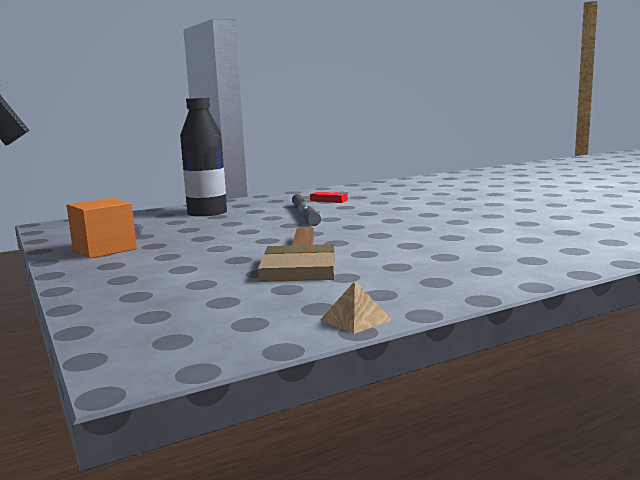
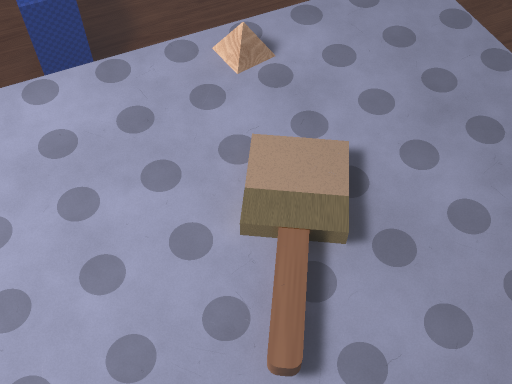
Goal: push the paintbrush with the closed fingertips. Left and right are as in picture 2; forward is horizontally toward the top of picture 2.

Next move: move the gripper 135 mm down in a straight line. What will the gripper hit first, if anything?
The table
